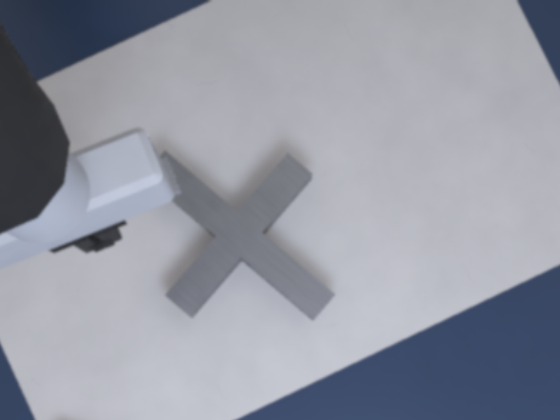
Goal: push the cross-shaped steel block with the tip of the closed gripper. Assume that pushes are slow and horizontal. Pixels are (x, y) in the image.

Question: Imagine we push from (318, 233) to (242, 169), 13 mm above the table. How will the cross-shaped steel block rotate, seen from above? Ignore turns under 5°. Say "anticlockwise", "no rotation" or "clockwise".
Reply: anticlockwise
